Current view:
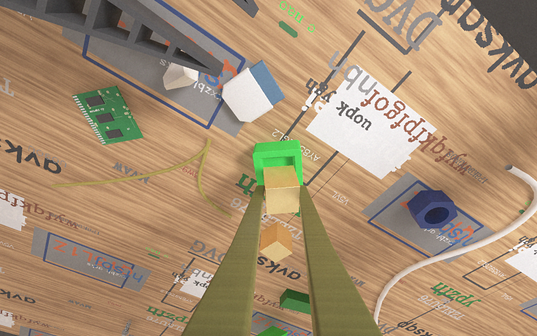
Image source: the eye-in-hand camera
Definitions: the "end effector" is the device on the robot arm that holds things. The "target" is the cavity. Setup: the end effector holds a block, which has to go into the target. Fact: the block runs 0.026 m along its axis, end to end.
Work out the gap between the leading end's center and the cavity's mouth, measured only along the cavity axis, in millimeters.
10 mm

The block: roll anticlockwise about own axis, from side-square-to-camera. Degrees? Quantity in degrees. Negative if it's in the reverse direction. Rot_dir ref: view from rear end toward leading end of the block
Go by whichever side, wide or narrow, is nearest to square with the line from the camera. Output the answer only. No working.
-8

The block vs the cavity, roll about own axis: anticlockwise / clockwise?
Clockwise

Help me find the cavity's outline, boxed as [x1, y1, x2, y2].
[262, 157, 294, 185]

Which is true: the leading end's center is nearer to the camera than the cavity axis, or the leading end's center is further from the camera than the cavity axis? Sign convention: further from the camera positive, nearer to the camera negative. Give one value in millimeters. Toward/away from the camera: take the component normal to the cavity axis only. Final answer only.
0

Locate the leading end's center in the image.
(278, 178)

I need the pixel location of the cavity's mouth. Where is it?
(278, 171)

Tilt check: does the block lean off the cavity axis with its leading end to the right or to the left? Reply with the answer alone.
Left

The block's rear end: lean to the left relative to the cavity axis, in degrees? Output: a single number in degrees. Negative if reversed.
-7

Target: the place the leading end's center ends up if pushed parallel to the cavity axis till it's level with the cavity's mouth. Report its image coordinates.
(278, 171)

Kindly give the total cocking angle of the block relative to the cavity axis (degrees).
7 degrees
